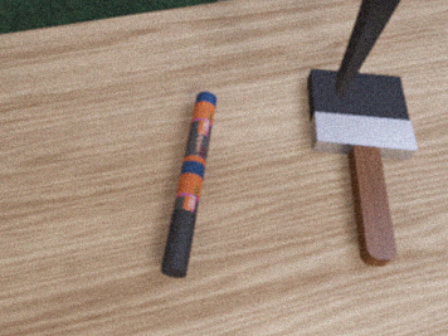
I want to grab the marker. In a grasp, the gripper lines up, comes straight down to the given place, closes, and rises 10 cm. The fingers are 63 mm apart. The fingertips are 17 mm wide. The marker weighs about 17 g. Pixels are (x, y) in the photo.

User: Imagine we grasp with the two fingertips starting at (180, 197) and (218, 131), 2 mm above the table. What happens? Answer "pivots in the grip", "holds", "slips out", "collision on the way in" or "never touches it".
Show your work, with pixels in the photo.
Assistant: Way in: a finger hits the marker at (188, 190).
Answer: collision on the way in
